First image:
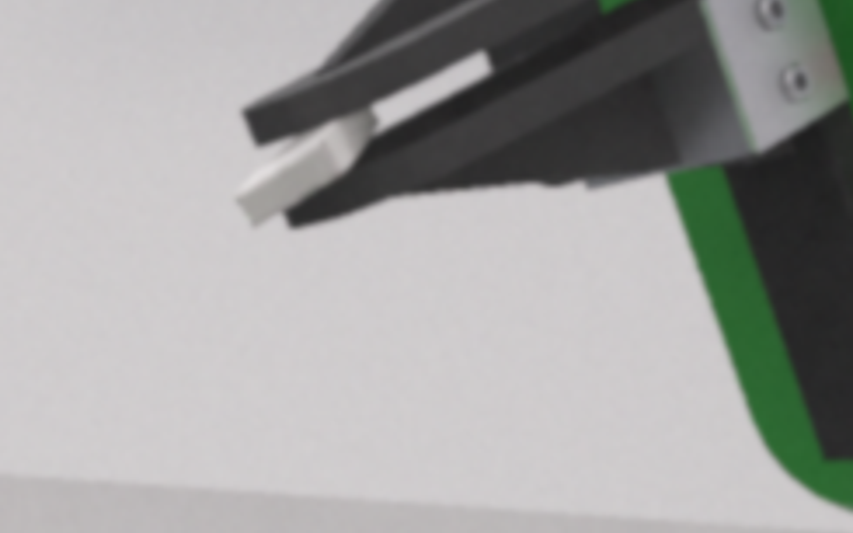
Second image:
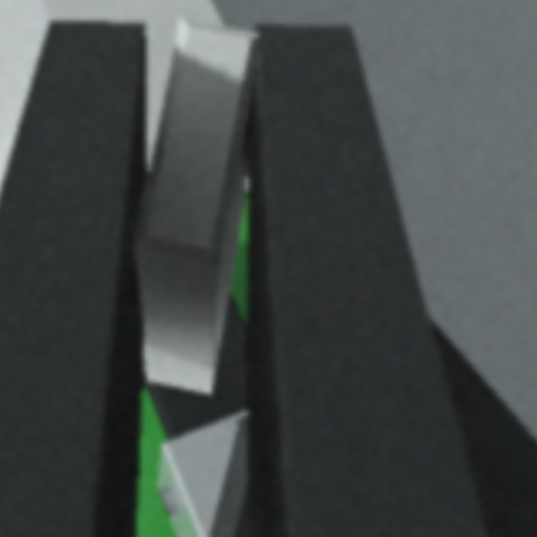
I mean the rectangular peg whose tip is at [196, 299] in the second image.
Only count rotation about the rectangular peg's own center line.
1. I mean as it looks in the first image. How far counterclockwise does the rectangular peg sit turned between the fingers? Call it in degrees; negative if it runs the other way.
10.2
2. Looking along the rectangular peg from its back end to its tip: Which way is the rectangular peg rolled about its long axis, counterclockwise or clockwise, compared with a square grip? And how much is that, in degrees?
10.2° clockwise
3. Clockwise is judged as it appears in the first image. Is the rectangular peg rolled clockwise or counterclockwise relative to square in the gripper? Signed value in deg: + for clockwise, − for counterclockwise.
-10.2
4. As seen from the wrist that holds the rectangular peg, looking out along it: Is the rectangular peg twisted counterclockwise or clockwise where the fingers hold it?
Clockwise
